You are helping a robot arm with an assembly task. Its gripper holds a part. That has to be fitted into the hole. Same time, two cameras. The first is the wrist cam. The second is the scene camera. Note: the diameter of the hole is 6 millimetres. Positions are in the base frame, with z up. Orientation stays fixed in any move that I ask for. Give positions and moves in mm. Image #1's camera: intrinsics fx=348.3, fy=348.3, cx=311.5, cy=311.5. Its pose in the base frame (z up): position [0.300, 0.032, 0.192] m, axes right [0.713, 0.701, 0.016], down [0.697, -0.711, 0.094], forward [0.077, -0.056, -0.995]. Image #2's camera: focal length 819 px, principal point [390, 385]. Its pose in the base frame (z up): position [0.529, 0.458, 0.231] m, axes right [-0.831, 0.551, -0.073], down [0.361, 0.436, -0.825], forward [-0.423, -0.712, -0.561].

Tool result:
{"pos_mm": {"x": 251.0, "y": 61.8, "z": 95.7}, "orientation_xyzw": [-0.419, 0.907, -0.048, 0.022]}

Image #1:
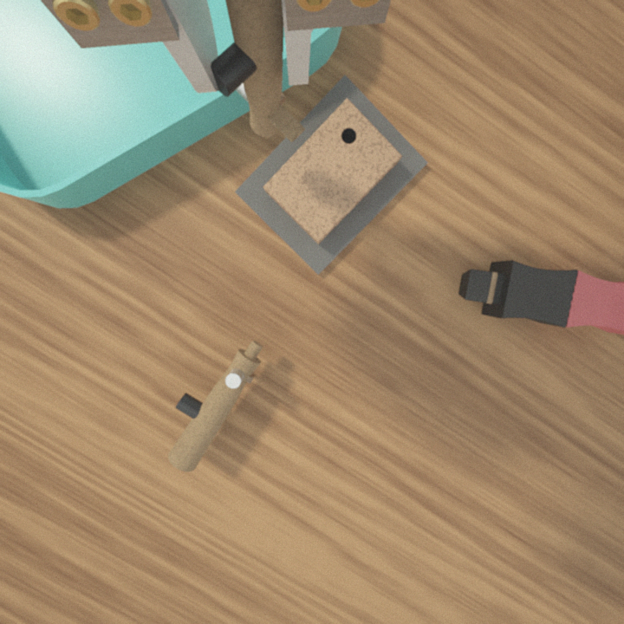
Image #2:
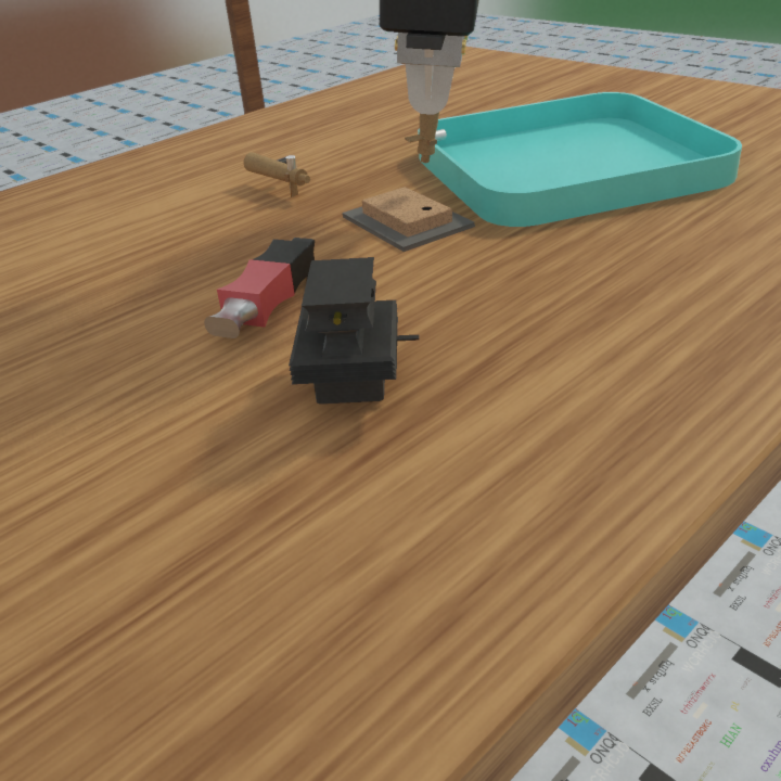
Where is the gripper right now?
{"x": 251.0, "y": 61.8, "z": 95.7}
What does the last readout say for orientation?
[-0.419, 0.907, -0.048, 0.022]
